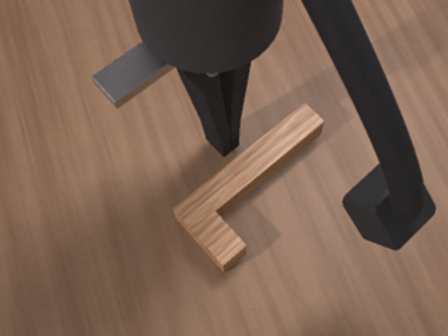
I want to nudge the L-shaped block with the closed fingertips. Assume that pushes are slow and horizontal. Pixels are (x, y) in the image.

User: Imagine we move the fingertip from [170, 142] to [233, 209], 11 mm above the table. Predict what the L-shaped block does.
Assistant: It slides, and turns counterclockwise by about 25° (seen from above).
